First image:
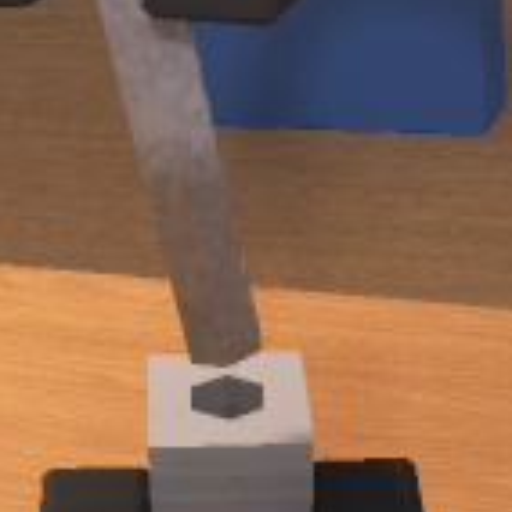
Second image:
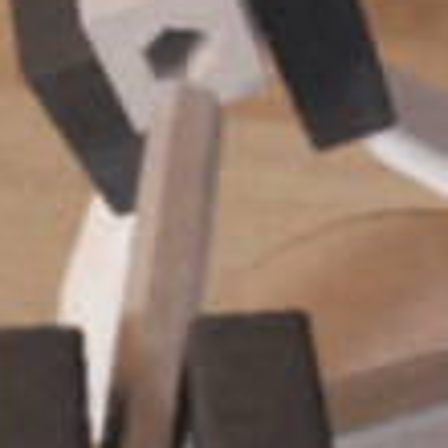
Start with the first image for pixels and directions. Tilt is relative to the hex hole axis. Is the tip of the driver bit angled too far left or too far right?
Too far right

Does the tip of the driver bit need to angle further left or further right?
Further left

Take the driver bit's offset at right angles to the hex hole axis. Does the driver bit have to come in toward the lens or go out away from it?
out

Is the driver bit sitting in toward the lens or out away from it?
in

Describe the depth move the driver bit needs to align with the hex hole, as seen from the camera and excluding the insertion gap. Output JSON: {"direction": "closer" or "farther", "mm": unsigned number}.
{"direction": "farther", "mm": 2}

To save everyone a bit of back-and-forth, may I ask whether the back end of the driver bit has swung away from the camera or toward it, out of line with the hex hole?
Away

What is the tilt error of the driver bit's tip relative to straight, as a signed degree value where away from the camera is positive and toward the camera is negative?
-2°
